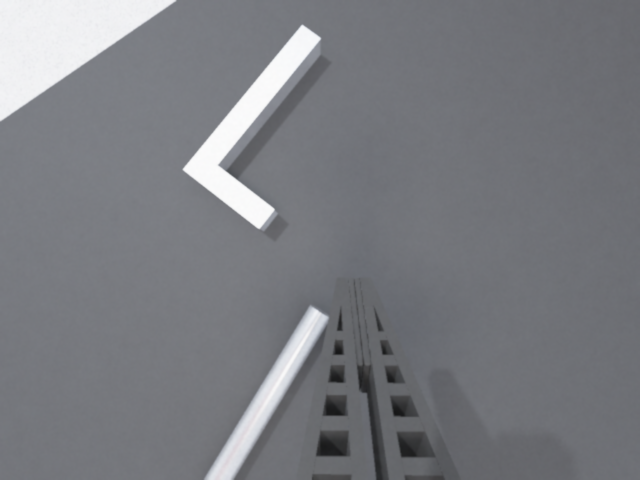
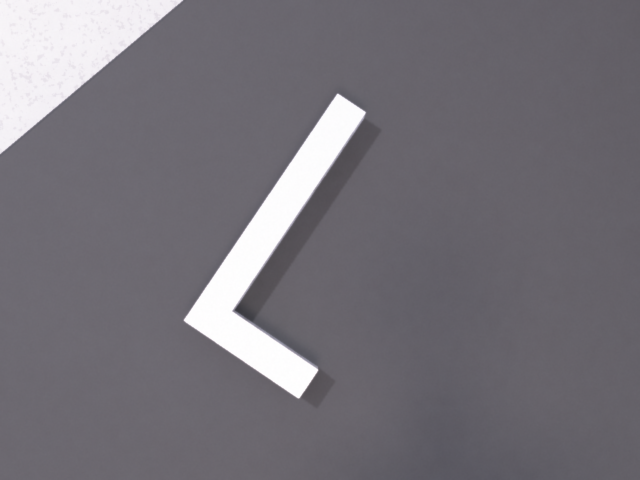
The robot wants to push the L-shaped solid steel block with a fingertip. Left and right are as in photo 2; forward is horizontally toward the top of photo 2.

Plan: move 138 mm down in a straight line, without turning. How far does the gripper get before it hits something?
About 134 mm
